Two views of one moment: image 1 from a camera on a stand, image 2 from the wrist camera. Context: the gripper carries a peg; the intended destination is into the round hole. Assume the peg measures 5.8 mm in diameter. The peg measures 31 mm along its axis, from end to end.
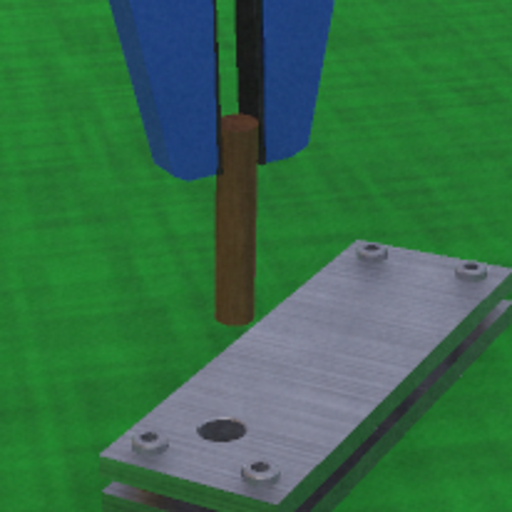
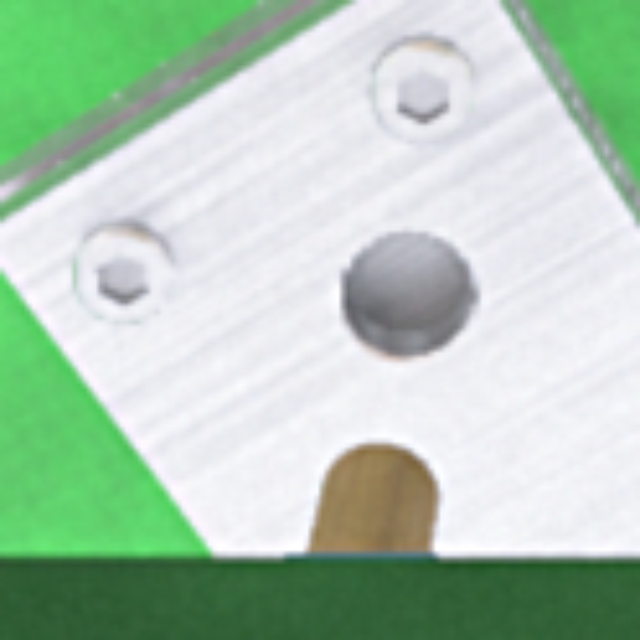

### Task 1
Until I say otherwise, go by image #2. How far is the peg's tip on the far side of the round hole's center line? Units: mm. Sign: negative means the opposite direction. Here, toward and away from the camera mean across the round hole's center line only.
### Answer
+2.0

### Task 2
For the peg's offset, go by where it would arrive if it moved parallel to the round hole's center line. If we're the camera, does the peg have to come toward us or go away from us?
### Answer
toward us

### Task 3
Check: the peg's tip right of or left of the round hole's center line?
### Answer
Left

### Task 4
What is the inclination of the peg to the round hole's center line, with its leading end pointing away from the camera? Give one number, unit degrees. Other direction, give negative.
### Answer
0

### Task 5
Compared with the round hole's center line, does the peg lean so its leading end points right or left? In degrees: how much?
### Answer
Right, 6°

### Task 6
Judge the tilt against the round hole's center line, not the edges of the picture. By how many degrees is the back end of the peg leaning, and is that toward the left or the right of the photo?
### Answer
6°, toward the left.
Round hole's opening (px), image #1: [222, 429]
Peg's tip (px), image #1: [234, 316]
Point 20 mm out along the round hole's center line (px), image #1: [217, 308]
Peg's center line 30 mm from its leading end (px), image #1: [237, 129]
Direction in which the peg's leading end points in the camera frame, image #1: [0.04, 0.89, 0.45]
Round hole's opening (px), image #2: [407, 298]
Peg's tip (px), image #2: [380, 495]
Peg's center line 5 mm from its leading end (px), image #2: [370, 544]
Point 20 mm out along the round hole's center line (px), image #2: [413, 469]
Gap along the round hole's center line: 18.9 mm
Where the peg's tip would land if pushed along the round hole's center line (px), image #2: [378, 333]
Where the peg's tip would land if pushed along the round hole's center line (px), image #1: [238, 430]

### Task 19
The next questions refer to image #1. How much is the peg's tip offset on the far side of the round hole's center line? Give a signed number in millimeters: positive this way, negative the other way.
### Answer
-0.4
